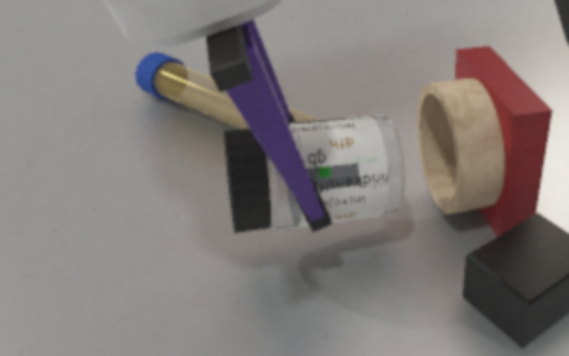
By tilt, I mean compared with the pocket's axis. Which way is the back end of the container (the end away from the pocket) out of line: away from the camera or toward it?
Toward it
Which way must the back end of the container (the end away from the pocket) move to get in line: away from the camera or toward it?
Away from the camera
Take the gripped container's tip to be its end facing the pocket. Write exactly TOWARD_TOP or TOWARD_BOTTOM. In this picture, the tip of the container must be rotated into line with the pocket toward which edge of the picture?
TOWARD_TOP
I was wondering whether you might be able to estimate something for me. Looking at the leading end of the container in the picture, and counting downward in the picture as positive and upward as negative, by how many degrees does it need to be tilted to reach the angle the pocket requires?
-3°
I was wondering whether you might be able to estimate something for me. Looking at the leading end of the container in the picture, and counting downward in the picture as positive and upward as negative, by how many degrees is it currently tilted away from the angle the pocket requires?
+3°
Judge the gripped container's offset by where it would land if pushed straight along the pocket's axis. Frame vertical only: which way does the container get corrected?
Toward the top
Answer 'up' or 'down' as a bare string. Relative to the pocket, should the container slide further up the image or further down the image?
up
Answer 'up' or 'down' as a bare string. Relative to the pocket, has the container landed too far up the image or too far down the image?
down
